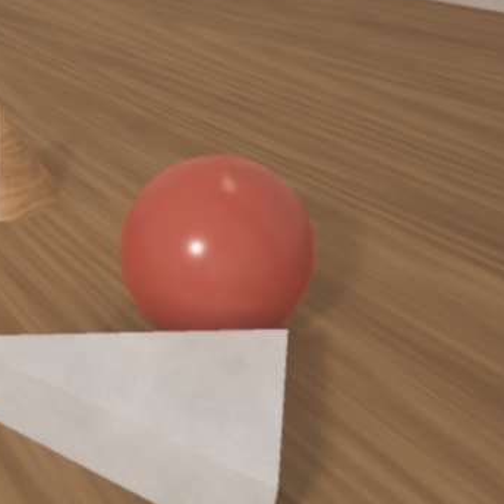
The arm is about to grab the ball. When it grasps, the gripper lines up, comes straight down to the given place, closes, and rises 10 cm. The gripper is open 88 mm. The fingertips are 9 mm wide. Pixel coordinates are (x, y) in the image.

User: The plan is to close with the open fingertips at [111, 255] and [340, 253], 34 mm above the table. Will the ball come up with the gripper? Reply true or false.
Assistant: true
